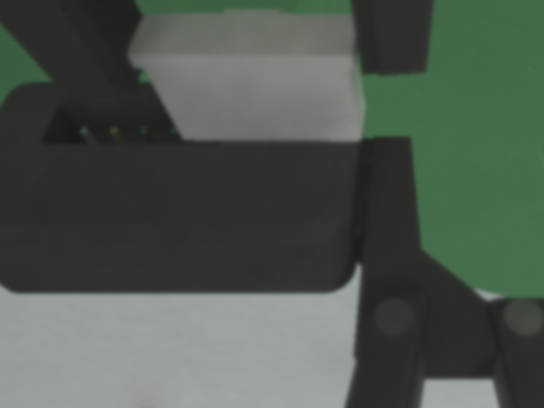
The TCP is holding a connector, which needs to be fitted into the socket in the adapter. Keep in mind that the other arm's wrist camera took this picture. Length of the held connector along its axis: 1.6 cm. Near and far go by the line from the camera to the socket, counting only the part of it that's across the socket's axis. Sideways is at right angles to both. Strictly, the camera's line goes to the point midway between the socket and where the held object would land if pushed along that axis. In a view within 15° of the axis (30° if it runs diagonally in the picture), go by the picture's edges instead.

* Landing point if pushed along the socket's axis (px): (276, 123)
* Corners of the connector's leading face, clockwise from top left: (195, 104), (366, 105), (361, 142), (182, 141)
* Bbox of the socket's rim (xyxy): [38, 103, 235, 144]

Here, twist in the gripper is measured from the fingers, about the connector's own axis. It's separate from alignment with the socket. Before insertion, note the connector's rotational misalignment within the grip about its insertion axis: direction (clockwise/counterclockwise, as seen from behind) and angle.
Clockwise, 7°
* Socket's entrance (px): (139, 123)

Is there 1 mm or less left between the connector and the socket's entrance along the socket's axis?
Yes
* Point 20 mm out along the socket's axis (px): (63, 4)
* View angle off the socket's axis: 48°
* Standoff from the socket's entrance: 0.2 mm
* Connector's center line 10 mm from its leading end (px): (257, 69)
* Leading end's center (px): (276, 122)

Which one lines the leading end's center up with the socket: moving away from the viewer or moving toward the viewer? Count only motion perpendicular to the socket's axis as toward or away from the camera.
Away
